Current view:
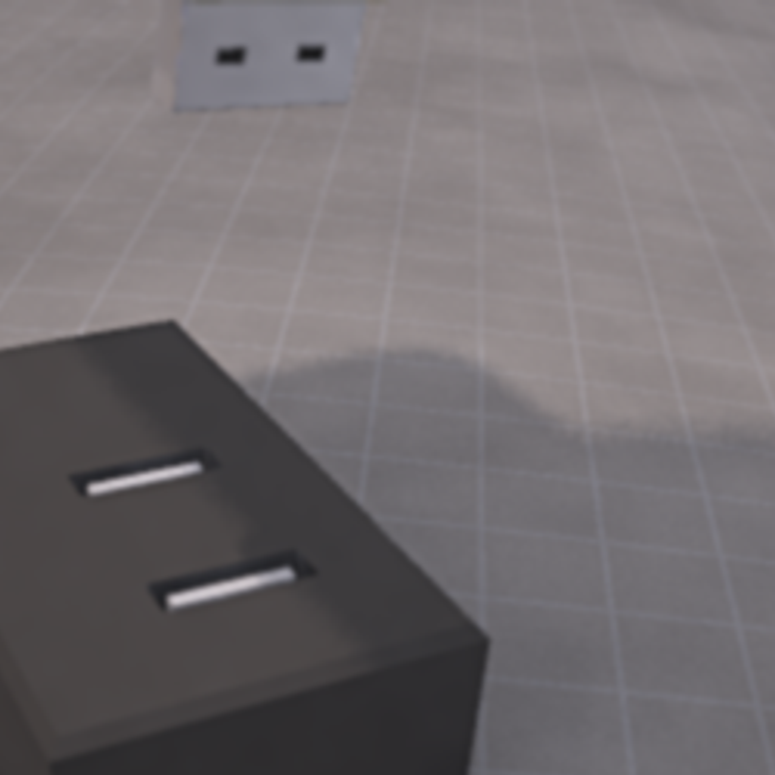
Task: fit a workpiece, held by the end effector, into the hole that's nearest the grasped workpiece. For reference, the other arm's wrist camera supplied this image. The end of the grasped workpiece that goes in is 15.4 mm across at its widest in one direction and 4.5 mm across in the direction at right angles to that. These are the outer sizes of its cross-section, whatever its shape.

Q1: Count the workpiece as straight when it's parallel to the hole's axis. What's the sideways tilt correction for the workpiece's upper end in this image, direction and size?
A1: Left, 3°
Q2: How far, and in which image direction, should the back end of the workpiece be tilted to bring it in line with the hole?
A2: 3° to the left
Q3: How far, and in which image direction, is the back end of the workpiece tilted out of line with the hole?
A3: 3° to the right
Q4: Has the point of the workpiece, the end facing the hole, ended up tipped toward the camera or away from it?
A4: Away from it
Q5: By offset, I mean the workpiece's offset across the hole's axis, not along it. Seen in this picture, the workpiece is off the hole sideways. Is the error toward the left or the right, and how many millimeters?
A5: Toward the left, 0.6 mm
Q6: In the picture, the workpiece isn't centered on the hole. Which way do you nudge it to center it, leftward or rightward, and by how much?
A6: Rightward, 0.6 mm
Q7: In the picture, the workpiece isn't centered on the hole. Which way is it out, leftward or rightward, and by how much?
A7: Leftward, 0.6 mm
